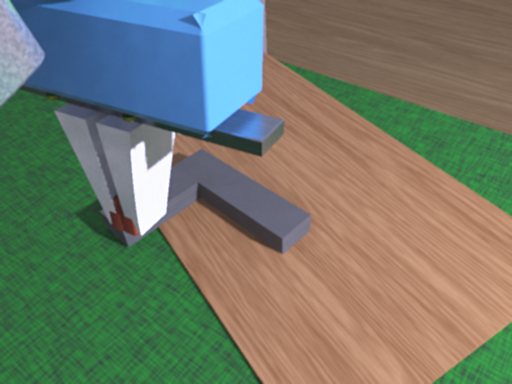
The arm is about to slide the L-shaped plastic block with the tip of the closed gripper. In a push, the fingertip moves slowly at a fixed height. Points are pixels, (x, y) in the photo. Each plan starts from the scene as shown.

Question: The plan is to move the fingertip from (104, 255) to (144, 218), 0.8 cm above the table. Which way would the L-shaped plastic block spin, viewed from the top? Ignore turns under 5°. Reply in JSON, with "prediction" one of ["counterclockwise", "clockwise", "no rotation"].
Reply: {"prediction": "clockwise"}

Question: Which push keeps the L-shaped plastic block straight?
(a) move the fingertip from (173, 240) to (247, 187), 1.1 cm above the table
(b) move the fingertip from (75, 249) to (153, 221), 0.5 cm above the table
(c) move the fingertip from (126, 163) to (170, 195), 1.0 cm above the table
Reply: (b)

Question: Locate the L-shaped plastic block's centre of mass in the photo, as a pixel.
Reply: (206, 199)
